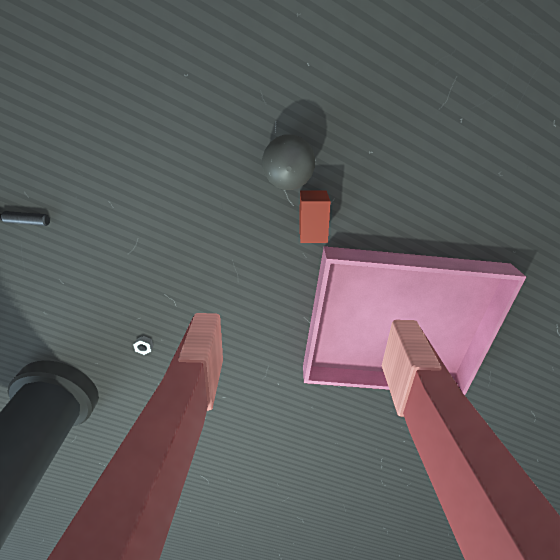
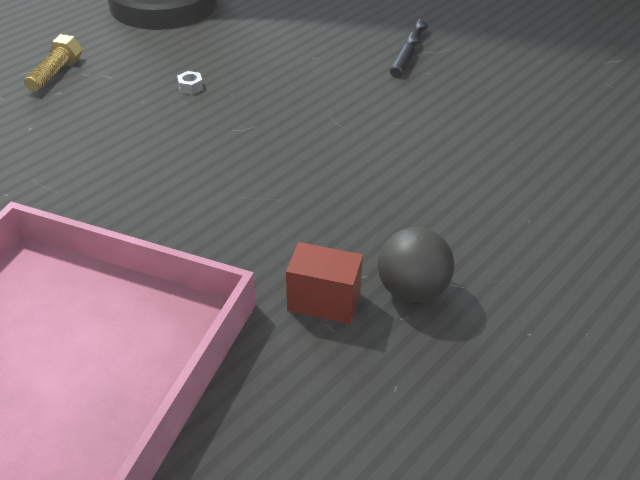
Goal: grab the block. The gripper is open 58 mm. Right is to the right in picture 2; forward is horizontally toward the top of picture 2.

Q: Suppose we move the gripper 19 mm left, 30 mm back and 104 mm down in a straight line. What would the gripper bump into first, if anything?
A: Nothing
